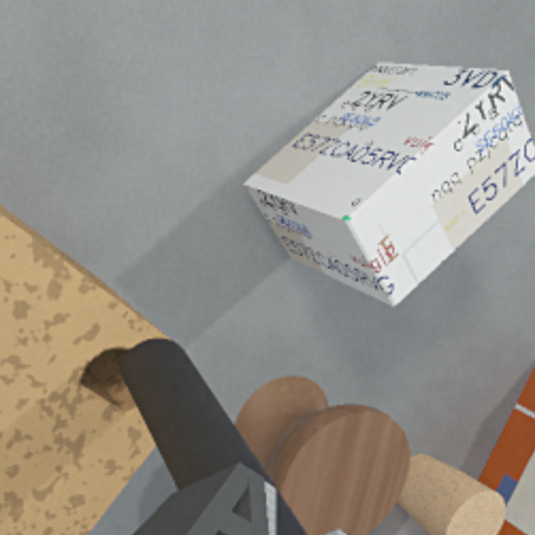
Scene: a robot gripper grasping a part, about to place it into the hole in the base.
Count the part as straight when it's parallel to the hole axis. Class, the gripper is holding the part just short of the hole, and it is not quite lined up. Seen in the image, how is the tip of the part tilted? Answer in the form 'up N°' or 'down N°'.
up 6°
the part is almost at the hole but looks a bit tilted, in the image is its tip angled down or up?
its tip is angled up.
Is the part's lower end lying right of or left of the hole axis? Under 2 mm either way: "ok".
right
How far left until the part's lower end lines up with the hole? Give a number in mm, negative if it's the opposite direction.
5.8
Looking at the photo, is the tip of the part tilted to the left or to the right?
To the right.
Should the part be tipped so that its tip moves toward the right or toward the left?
Its tip should move toward the left.
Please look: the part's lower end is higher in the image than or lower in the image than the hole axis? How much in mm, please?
higher, 3.9 mm
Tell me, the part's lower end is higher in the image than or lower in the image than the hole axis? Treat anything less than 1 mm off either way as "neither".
higher
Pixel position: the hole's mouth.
[117, 383]
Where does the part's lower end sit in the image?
[154, 369]
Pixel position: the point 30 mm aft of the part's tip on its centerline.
[203, 455]
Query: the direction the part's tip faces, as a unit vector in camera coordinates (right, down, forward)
[-0.39, -0.51, 0.77]
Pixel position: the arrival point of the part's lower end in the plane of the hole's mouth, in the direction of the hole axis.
[143, 359]
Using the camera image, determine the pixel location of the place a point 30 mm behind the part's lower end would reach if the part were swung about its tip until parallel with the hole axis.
[220, 435]
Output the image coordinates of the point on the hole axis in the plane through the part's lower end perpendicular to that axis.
[127, 394]
